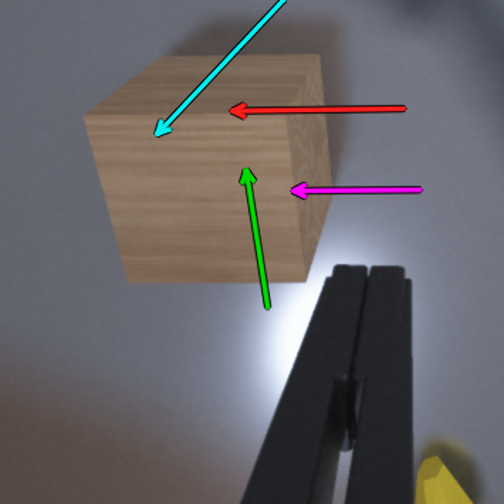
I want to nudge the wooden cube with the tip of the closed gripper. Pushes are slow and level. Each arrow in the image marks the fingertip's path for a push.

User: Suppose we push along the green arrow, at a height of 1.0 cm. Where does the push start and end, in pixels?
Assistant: From (267, 307) to (246, 170)

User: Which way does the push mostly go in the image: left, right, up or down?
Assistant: up

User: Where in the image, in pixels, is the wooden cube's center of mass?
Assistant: (228, 162)

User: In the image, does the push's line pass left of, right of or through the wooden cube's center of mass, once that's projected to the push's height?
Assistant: Through it

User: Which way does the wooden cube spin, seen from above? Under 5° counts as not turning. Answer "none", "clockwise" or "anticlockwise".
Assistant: none
